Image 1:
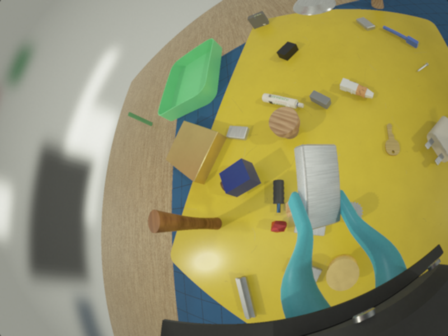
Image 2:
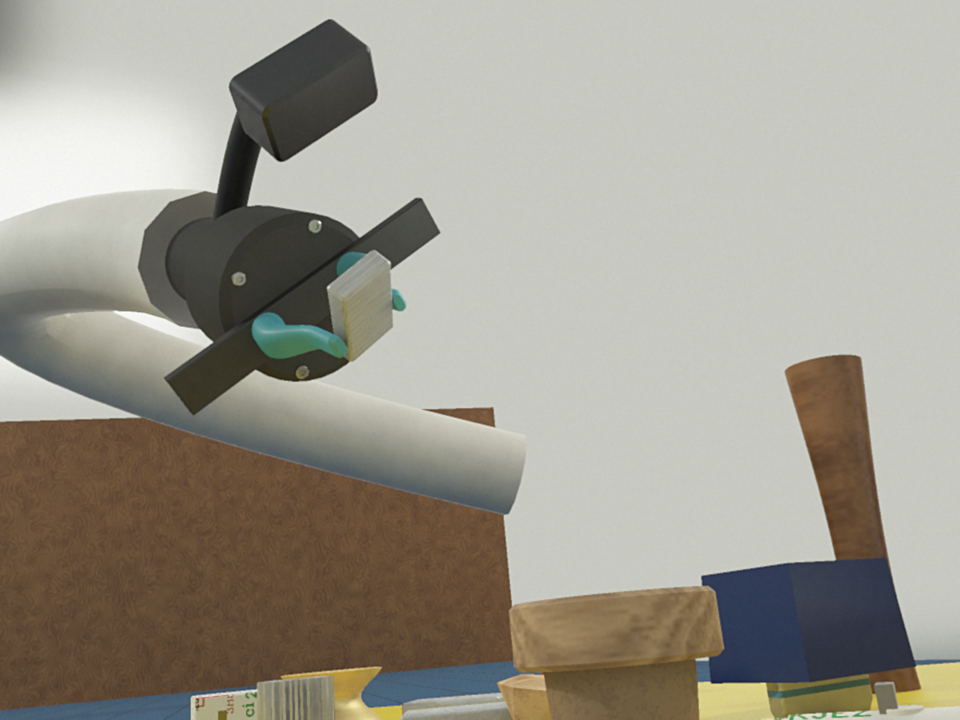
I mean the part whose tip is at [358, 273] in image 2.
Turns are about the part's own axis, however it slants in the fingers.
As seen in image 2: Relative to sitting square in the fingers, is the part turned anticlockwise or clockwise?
Anticlockwise
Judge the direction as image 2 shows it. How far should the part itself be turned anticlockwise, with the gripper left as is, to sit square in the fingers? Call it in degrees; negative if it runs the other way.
-6
